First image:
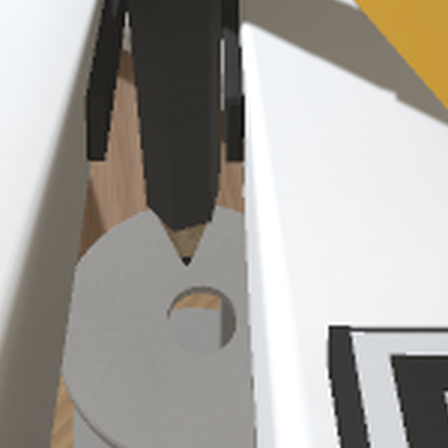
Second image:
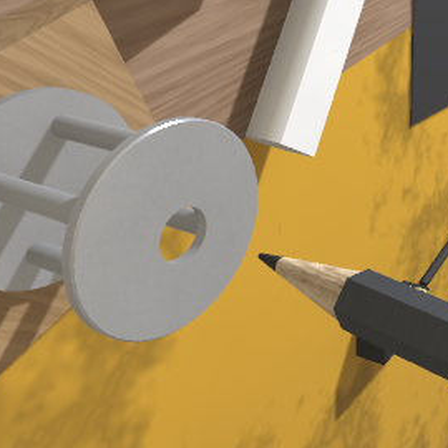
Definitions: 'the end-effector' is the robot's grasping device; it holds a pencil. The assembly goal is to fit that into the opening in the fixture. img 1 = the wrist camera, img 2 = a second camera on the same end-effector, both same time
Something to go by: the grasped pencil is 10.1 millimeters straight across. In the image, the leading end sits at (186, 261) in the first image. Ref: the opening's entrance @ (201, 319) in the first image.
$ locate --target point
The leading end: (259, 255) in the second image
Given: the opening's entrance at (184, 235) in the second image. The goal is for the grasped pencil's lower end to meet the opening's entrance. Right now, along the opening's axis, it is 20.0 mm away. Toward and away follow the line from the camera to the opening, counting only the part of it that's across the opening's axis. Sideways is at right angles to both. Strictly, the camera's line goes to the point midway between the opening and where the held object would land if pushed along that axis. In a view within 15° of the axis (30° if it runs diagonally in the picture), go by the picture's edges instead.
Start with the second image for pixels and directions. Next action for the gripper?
Swing the pencil's back end 5° toward the top of the picture and 6° to the far side, pivoting on its leading end. Move the pencil 1 mm toward the bottom of the picture and 3 mm to the far side. Then slide it straight in.
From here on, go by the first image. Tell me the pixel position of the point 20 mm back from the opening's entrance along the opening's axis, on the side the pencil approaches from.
(201, 251)
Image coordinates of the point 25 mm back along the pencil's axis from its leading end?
(183, 187)
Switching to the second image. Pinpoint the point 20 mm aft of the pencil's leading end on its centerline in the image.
(344, 293)
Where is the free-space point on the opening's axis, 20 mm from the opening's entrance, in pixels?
(267, 261)
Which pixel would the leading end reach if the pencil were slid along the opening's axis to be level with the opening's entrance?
(175, 229)
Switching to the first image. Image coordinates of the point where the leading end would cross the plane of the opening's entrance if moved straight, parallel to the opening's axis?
(187, 329)
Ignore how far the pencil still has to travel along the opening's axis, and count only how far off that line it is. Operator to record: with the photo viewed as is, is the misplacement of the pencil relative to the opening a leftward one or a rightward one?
Leftward
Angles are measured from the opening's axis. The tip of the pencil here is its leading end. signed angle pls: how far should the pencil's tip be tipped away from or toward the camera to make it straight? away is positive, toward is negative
-8°
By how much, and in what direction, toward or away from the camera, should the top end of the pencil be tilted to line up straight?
8° away from the camera
